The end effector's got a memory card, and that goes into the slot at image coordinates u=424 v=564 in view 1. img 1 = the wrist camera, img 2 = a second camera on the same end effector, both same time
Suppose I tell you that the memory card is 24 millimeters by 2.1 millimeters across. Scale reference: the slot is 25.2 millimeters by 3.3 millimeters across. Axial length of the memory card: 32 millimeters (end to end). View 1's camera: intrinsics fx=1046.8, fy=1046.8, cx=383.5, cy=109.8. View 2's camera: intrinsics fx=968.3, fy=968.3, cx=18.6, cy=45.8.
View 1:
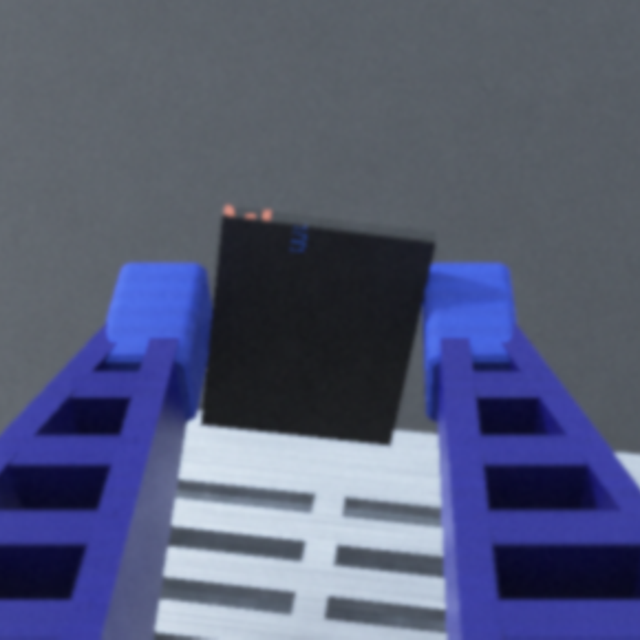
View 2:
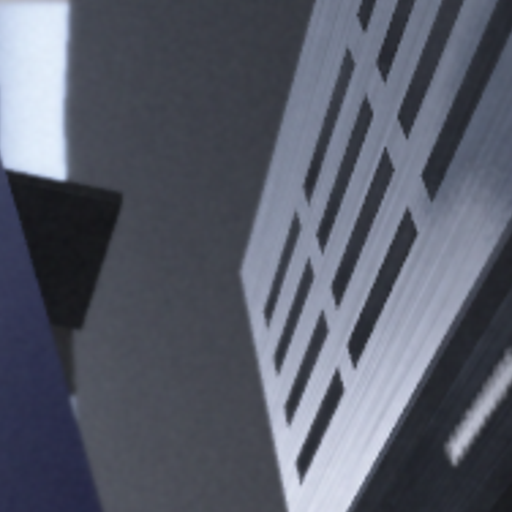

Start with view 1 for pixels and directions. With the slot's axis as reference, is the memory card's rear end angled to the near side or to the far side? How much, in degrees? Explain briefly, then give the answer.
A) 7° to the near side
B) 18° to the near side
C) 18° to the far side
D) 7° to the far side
If it were straight, the memory card would be seen about 38° from end-on
It's seen about 45° from end-on
Its rear end leans 45 - 38 = 7° to the far side, so its leading end points to the near side
Final answer: D
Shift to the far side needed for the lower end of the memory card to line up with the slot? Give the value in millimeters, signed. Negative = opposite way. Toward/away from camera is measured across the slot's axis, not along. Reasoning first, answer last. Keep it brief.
View 1: leading end at x=296, y=431, slot at x=424, y=564
View 2: leading end at x=101, y=265, slot at x=342, y=179
Let g be the gap along the axis, d the offset away from view 1's camera, and s the offset to the right in view 1
s ≈ -16.6 mm
In view 1 it looks 14.5 mm out along the axis: 0.52 g + 0.85 d + 0.09 s = 14.5
In view 2 it looks 29.5 mm out along the axis: 0.95 g + 0.24 d - 0.21 s = 29.5
Solving: g = 26.8 mm, d = 2.4 mm
Final answer: -2.4
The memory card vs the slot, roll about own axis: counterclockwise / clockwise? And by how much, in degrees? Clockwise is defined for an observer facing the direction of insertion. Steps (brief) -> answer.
Across its leading end, its midline runs from x=201, y=420 to x=390, y=441
Matched to the slot, that would run from x=203, y=412 to x=389, y=450
So it's rolled about 7° counterclockwise
Final answer: Counterclockwise, 7°
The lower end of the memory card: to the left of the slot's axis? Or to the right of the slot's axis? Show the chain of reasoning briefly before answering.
Leading end at x=296, y=431, slot at x=424, y=564
Gap along the axis ≈ 26.9 mm
Pushed straight in, it lands at x=305, y=553
Its miss has a component of 118.3 px left
Scale that way ≈ 7.13 px/mm
Offset = 118.3 / 7.13 = 16.6 mm
Final answer: Left
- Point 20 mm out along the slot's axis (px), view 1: x=427, y=476
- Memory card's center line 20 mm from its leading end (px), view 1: x=316, y=307
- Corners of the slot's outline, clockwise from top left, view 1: x=336, y=544, x=515, y=564, x=514, y=586, x=332, y=565
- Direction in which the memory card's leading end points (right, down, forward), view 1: [-0.16, 0.87, 0.47]
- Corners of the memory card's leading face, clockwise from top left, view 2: x=123, y=192, x=122, y=204, x=81, y=331, x=82, y=319
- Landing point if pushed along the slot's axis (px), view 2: x=312, y=266
